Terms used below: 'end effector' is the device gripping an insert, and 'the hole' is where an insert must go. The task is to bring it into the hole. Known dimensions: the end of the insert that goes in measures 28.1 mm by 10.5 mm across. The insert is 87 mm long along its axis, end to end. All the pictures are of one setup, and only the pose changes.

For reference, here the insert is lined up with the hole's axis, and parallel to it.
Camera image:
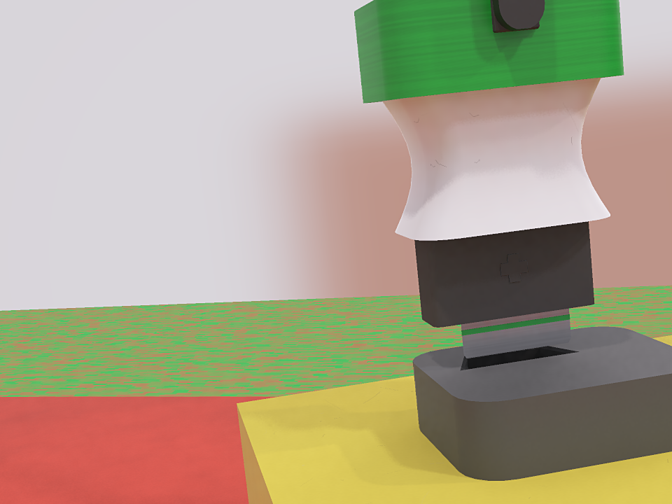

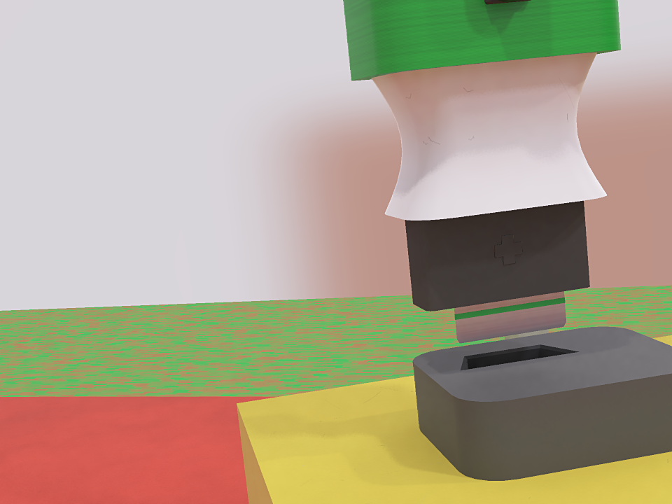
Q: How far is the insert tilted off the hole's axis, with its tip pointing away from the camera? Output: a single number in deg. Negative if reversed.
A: 0
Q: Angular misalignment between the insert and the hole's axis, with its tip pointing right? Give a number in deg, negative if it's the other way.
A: 0
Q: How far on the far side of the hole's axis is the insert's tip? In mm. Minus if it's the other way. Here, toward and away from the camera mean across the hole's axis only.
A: -7.1
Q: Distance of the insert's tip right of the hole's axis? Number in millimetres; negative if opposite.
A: -1.3
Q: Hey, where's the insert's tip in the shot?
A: (504, 331)
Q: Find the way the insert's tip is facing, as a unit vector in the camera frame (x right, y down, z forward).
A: [0.10, 0.99, 0.14]
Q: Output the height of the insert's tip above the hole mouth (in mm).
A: 8.1 mm

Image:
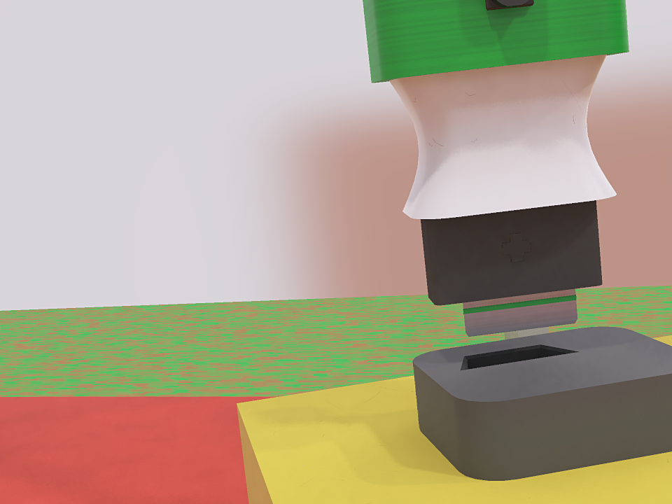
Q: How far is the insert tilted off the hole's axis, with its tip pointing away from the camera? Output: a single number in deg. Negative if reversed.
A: +1
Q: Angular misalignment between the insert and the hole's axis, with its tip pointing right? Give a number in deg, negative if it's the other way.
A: 0
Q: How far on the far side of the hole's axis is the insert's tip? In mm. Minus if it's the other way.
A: +0.7
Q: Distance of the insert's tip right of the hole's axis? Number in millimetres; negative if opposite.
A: +2.0
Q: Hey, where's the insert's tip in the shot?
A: (517, 325)
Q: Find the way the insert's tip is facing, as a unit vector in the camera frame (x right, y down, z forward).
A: [0.11, 0.98, 0.15]
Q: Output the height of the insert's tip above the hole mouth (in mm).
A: 7.4 mm

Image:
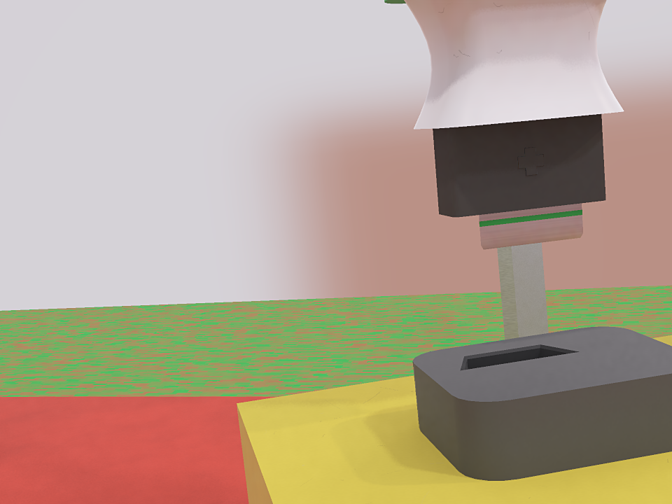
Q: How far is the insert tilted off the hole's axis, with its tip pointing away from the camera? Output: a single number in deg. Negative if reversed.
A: 0
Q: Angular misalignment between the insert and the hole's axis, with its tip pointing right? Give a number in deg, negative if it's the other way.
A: -1
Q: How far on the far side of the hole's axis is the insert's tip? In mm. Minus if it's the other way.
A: +11.7
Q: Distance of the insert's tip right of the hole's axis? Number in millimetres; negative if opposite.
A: +5.6
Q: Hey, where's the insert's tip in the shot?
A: (524, 241)
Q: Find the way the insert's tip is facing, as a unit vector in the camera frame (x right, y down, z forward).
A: [0.09, 0.99, 0.13]
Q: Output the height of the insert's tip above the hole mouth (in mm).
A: 27.0 mm

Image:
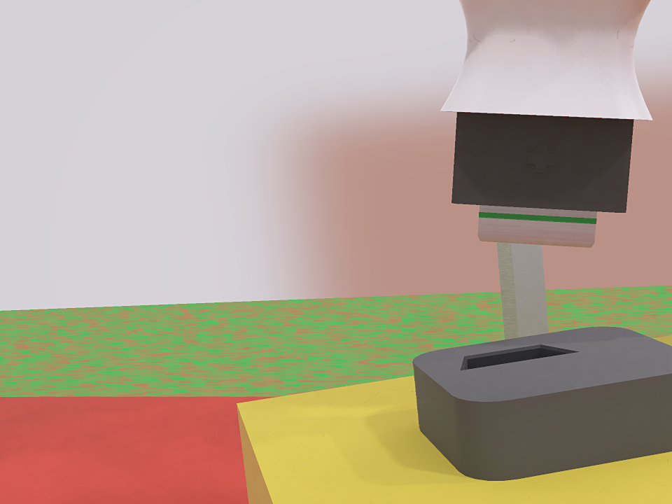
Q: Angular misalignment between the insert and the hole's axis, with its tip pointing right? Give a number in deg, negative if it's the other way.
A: -8
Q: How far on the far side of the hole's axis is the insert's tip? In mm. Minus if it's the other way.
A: +2.8
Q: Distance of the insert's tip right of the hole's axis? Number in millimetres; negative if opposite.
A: +7.9
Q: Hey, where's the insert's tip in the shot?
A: (534, 242)
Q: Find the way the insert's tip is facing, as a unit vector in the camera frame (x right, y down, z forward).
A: [-0.04, 0.99, 0.14]
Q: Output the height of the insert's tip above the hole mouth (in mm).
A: 28.0 mm
